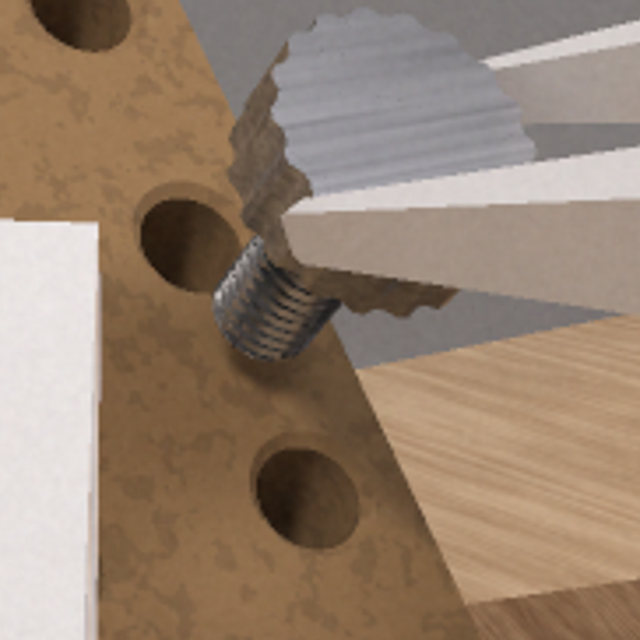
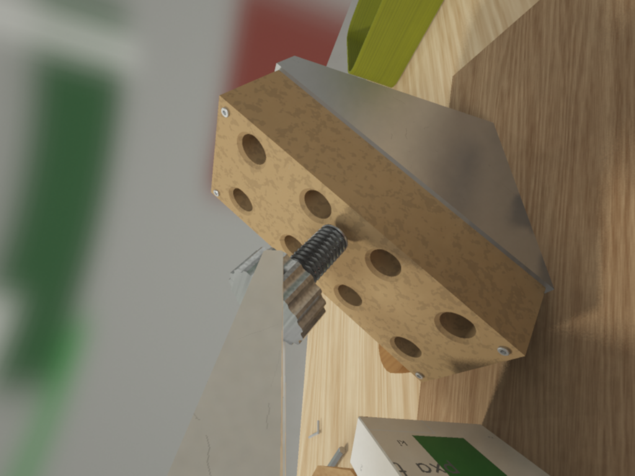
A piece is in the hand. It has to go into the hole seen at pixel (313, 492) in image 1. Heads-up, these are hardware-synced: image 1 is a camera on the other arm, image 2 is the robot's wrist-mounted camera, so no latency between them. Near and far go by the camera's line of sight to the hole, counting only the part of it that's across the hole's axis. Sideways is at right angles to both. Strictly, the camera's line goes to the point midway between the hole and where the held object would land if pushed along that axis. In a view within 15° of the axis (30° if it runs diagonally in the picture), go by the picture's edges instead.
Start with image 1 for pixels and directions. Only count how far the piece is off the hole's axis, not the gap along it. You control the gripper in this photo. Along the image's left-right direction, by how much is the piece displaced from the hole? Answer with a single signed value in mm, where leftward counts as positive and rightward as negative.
+22.4 mm

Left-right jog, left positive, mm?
-22.4 mm

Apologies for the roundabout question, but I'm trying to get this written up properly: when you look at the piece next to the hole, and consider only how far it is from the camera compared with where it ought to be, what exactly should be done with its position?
Move it closer to the camera

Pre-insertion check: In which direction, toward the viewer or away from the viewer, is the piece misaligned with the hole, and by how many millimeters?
Away from the viewer, 12.9 mm

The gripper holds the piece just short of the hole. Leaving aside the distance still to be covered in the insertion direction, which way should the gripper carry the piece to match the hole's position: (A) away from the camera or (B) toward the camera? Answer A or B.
B
